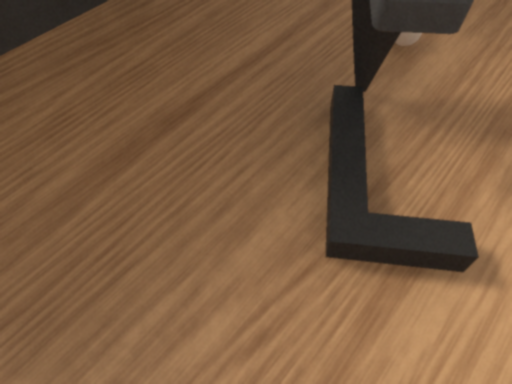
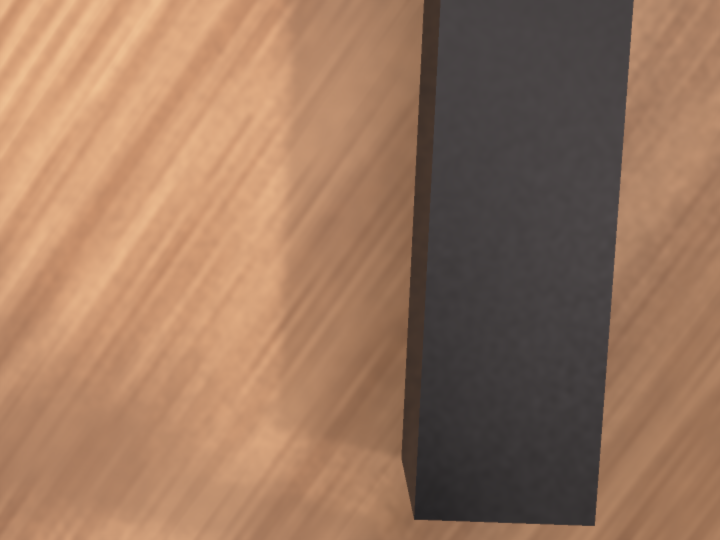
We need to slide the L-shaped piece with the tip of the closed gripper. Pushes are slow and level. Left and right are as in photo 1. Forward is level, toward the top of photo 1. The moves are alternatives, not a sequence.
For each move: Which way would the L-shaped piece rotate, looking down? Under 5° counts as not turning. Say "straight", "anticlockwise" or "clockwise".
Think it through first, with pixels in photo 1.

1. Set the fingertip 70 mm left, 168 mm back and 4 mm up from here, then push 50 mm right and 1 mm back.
Center of mass: (365, 183)
Path: (300, 240) to (369, 240)
Looking along the push, its line passes 50 mm right of the center of mass.
Pushing on the right turns it counterclockwise.
Answer: anticlockwise

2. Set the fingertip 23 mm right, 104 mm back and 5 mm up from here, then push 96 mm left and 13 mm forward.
Center of mass: (365, 183)
Path: (409, 168) to (291, 157)
Looking along the push, its line passes 21 mm right of the center of mass.
Pushing on the right turns it counterclockwise.
Answer: anticlockwise
